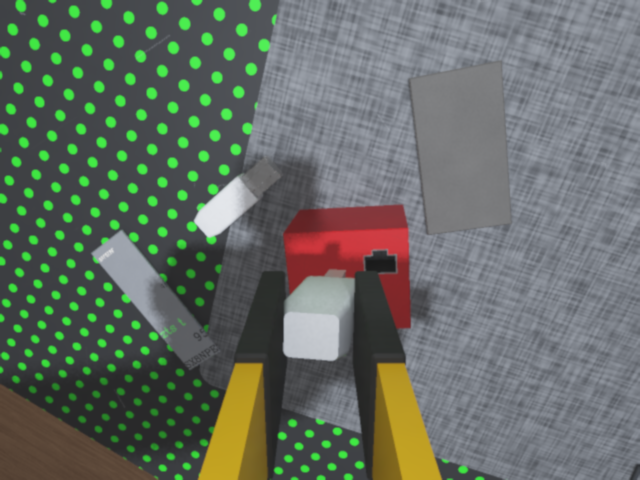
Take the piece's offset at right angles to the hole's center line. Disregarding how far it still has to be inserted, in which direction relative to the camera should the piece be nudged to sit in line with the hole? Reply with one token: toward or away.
away
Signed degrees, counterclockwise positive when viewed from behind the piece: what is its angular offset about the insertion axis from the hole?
-5
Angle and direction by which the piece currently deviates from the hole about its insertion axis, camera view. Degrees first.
5° clockwise
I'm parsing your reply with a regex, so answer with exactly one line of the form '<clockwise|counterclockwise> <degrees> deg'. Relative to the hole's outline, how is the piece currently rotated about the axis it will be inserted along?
clockwise 5 deg
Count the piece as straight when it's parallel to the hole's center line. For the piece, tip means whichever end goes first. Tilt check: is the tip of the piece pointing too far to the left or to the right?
right
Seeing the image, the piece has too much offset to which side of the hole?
The left
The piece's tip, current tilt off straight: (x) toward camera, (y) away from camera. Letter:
y
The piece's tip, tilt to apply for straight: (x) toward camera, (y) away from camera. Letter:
x
